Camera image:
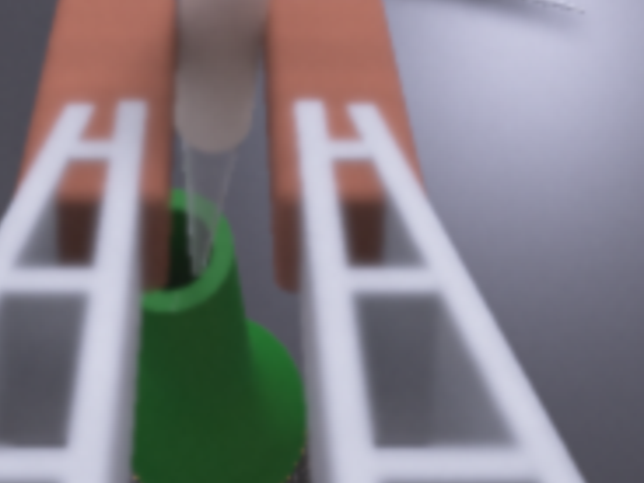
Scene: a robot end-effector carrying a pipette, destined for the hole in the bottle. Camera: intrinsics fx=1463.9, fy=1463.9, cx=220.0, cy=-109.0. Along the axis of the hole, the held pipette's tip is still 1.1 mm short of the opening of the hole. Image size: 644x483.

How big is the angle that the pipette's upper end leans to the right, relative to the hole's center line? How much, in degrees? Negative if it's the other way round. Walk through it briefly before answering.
Leading end at (198, 272)
50 mm back along its center line: (217, 66)
If it were straight, that would be at (150, 65)
The difference has a component of 64.7 px to the right
At about 11.03 px/mm, that's 64.7 / 11.03 = 5.9 mm
Its upper end leans asin(5.9 / 50) = 7° that way, so its leading end points to the left
=> +7

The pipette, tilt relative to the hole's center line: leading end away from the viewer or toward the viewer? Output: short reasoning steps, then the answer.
Leading end at (198, 272)
50 mm back along its center line: (217, 66)
If it were straight, that would be at (150, 65)
The difference has a component of 15.4 px toward the viewer
At about 9.64 px/mm, that's 15.4 / 9.64 = 1.6 mm
Its upper end leans asin(1.6 / 50) = 2° that way, so its leading end points away from the viewer
=> Away

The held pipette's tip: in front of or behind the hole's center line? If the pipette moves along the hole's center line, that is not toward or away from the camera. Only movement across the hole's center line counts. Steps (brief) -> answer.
Leading end at (198, 272), hole at (169, 248)
Gap along the axis ≈ 1.1 mm
Pushed straight in, it lands at (199, 275)
Its miss has a component of 33.7 px toward the viewer
Scale that way ≈ 7.94 px/mm
Offset = 33.7 / 7.94 = 4.2 mm
=> In front

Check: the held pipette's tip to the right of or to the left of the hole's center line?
Right

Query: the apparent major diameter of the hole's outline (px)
89 px

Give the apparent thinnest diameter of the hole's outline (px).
82 px

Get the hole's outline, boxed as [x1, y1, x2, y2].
[125, 207, 213, 291]

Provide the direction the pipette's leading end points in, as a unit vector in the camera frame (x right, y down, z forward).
[-0.05, 0.58, 0.81]

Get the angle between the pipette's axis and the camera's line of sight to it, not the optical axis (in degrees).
21 degrees
